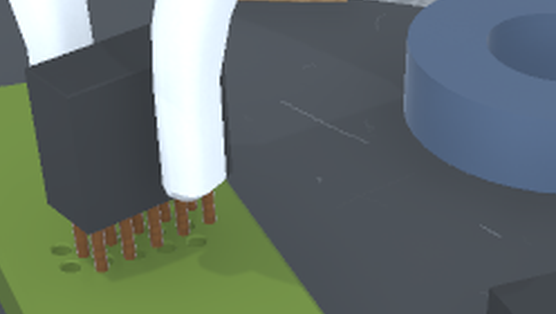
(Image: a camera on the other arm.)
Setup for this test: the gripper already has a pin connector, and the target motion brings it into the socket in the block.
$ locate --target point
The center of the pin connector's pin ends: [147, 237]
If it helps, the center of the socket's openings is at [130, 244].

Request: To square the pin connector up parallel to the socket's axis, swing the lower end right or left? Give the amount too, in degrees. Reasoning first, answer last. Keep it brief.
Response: Lower end at [147, 237]
30 mm back along its center line: [125, 63]
If it were straight, that would be at [136, 62]
The difference has a component of 10.3 px left
At about 7.02 px/mm, that's 10.3 / 7.02 = 1.5 mm
Its rear end leans asin(1.5 / 30) = 3° that way, so its lower end points right
Answer: 3° left
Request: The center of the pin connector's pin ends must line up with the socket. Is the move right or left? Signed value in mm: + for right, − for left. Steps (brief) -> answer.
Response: Lower end at [147, 237], socket at [130, 244]
Gap along the axis ≈ 0.7 mm
Pushed straight in, it lands at [148, 241]
Its miss has a component of 18.2 px right
Scale that way ≈ 6.46 px/mm
Offset = 18.2 / 6.46 = 2.8 mm
Answer: -2.8
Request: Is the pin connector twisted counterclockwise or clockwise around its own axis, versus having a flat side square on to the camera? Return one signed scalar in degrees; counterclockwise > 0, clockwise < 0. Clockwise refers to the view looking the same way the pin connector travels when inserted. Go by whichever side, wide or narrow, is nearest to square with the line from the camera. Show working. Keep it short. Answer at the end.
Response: Across its lower end, its midline runs from [87, 264] to [205, 212]
Square to the camera, that would run from [76, 244] to [218, 230]
So it's rolled about 31° counterclockwise
Answer: 31
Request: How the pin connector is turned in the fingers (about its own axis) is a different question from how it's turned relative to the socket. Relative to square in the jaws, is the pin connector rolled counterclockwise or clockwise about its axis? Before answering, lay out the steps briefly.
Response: Across its lower end, its midline runs from [87, 264] to [205, 212]
Square in the fingers, that would run from [104, 273] to [188, 204]
So it's rolled about 20° clockwise
Answer: Clockwise
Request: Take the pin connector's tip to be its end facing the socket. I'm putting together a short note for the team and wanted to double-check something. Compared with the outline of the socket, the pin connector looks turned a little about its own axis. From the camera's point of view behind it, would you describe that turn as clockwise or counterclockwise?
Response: Counterclockwise
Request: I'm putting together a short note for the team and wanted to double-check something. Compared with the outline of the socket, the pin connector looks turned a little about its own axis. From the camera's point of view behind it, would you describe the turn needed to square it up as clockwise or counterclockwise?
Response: Clockwise
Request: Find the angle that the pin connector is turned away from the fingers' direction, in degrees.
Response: 1
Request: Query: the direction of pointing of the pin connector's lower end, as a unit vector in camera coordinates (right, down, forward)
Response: [-0.02, 0.75, 0.67]
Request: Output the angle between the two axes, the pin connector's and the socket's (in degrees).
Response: 3
